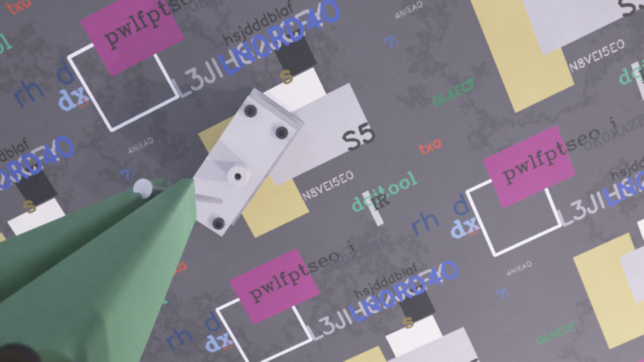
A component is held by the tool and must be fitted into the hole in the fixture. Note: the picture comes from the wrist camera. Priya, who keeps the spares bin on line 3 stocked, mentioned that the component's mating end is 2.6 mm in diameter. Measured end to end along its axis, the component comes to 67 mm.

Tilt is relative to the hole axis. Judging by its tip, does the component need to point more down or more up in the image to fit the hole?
up
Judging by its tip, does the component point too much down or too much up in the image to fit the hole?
down
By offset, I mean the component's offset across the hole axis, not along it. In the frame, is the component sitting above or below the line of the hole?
Below
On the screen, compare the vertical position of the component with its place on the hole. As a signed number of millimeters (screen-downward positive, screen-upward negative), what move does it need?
-2 mm
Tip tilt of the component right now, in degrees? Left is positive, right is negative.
-8.9°
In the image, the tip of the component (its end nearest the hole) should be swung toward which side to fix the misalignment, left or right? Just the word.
left
